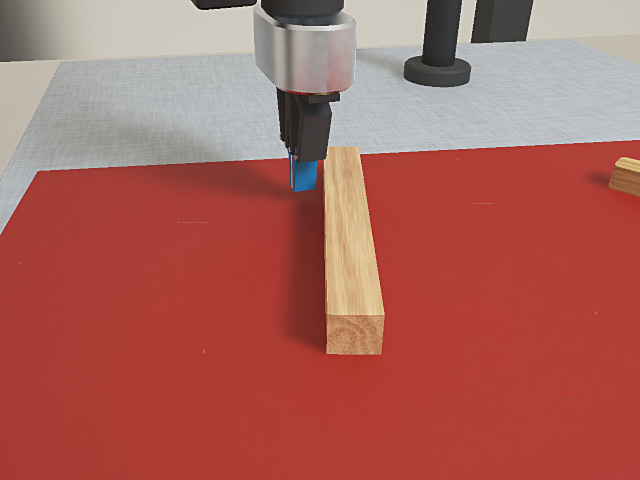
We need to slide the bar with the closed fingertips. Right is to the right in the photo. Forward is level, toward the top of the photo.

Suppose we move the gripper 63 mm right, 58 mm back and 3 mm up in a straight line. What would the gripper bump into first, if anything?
The bar
